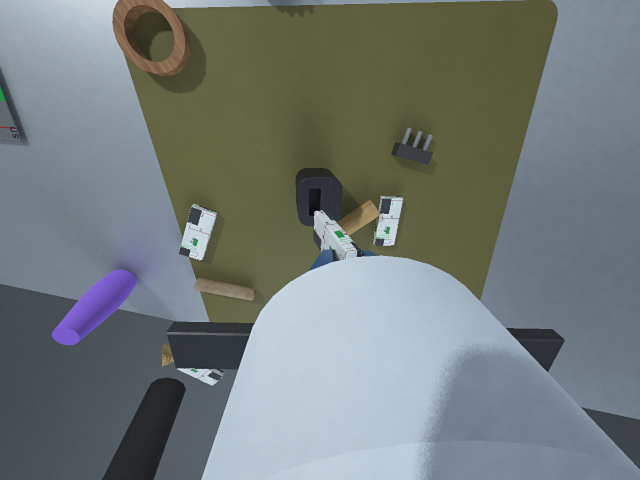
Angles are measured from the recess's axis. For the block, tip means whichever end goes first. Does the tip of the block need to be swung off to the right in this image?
Yes.
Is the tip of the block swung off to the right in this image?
No.
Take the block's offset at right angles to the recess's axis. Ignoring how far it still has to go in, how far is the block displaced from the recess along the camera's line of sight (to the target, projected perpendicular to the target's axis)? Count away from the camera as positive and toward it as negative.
+3 mm
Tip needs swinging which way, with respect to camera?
Away from the camera.
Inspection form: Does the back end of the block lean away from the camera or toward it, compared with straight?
The back end leans 7° away from the camera.
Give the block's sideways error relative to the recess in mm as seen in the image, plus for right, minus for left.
-2 mm
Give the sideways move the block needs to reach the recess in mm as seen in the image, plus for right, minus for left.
+2 mm
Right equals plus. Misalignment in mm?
-2 mm
